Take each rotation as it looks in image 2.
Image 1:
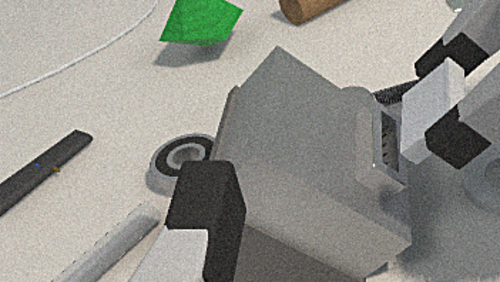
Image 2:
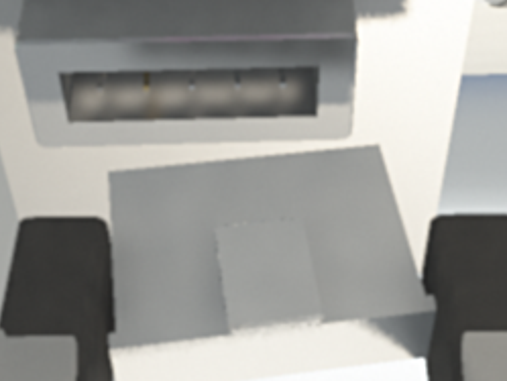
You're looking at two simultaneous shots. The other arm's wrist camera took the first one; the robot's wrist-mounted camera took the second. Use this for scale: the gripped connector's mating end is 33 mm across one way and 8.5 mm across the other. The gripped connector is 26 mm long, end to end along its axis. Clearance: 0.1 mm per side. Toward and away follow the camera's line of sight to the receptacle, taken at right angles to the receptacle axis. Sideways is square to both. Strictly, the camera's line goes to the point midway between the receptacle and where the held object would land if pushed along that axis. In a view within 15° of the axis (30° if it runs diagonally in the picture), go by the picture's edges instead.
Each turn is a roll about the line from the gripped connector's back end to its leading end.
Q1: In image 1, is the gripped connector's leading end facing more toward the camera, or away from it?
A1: away
